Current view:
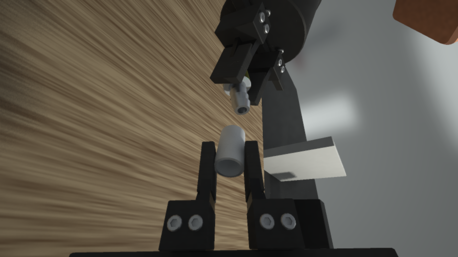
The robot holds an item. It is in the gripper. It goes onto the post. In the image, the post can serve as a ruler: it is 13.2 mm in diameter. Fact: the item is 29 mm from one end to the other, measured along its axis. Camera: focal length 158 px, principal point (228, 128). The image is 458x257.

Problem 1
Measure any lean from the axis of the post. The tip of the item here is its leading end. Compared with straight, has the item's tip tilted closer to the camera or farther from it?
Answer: Farther from the camera.
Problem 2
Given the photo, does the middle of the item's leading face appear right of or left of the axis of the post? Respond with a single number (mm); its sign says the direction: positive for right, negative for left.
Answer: -9
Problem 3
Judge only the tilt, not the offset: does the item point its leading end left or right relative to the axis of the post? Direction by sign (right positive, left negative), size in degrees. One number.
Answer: 9
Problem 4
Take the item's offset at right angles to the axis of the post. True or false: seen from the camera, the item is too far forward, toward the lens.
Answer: False
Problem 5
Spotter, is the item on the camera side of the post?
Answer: No
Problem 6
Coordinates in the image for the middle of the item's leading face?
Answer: (233, 134)
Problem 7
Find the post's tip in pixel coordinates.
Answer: (242, 110)
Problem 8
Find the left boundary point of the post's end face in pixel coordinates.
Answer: (234, 111)
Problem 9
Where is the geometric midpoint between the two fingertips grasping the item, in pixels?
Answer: (229, 151)
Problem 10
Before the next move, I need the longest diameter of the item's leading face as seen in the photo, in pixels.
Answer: 24
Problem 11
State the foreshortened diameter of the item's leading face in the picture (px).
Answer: 19
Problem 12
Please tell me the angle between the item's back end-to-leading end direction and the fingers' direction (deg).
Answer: 17
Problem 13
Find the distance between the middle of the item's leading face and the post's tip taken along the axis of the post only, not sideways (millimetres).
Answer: 12
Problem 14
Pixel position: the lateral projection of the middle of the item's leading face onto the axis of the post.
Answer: (245, 124)
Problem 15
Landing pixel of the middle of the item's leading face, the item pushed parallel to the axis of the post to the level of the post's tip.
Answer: (230, 120)
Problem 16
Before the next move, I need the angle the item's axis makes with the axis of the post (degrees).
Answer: 24
